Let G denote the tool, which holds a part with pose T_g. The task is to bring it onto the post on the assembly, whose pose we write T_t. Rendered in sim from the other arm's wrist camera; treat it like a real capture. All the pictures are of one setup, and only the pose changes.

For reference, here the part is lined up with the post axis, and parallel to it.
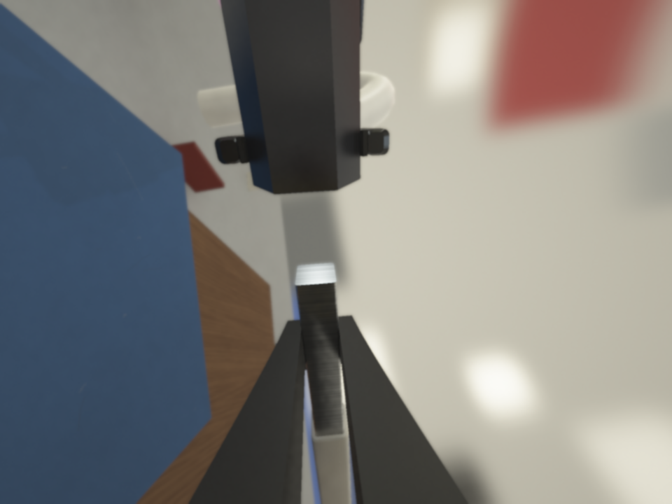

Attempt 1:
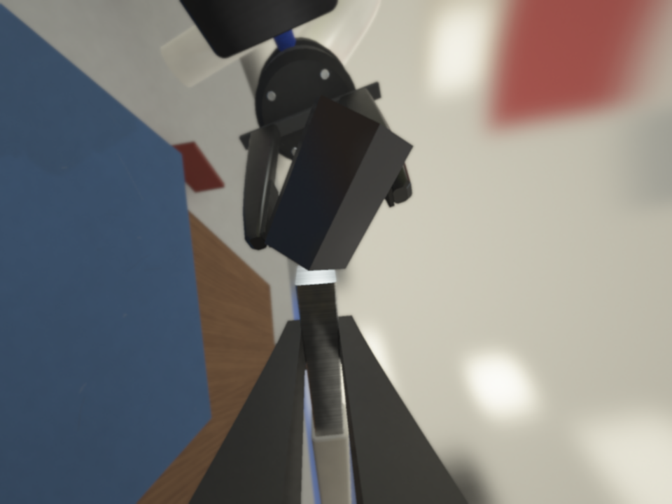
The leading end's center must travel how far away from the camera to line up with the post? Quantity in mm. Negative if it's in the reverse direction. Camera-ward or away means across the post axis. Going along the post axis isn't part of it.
-3.3
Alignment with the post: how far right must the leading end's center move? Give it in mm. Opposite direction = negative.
2.3
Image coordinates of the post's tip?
(315, 273)

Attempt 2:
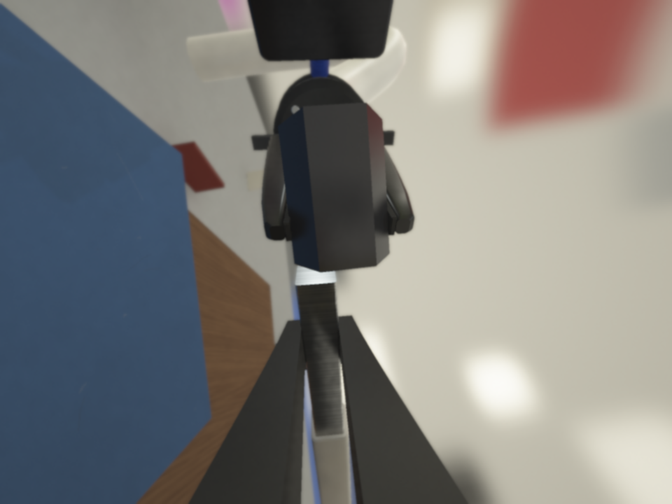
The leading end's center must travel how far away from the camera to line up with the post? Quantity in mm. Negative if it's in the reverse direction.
2.4
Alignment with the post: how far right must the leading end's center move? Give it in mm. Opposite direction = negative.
-8.8
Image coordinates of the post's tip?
(315, 273)

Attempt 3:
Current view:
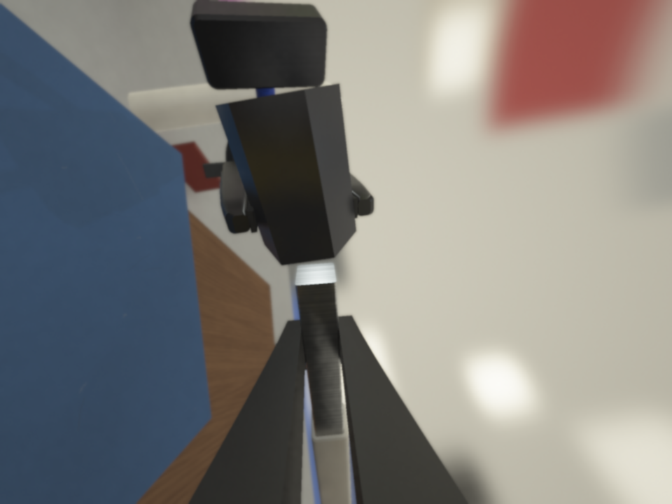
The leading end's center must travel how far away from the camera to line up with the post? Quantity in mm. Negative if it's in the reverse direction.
-3.0
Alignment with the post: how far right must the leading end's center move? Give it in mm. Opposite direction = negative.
0.7
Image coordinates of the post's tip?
(315, 273)

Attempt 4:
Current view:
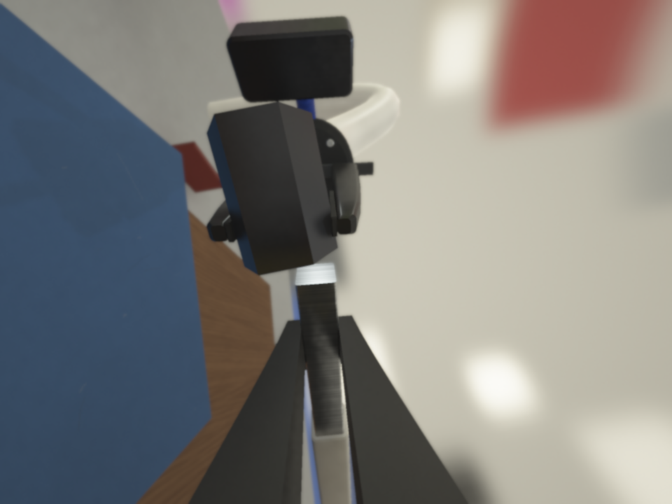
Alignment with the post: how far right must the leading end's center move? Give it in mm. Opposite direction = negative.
7.1
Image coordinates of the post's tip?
(315, 273)

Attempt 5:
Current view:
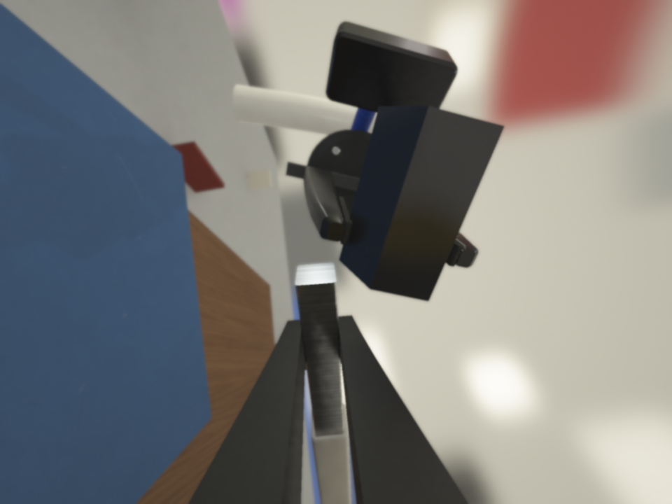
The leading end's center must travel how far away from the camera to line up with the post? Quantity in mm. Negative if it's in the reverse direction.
6.8
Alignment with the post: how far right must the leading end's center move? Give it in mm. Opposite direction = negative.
-22.3
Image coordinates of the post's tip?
(315, 273)

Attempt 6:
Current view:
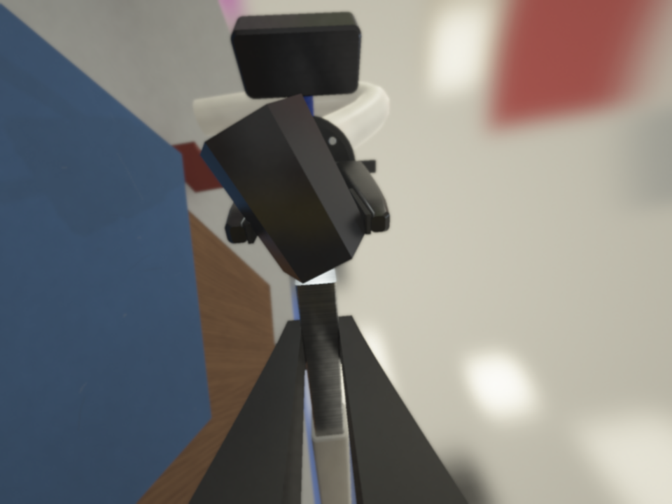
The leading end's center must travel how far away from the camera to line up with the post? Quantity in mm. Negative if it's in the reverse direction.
0.8
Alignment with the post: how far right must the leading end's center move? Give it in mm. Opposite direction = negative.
-3.5
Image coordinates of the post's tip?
(315, 273)

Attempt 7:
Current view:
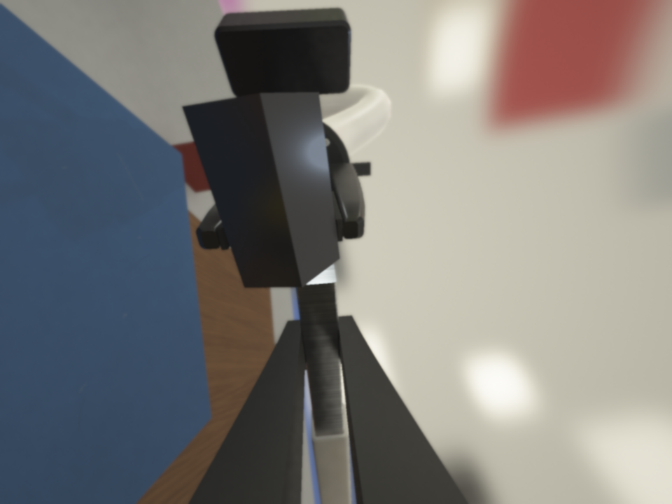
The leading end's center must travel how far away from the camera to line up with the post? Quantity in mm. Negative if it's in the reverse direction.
5.9
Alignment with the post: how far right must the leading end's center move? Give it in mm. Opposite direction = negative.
7.6
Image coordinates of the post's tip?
(315, 273)
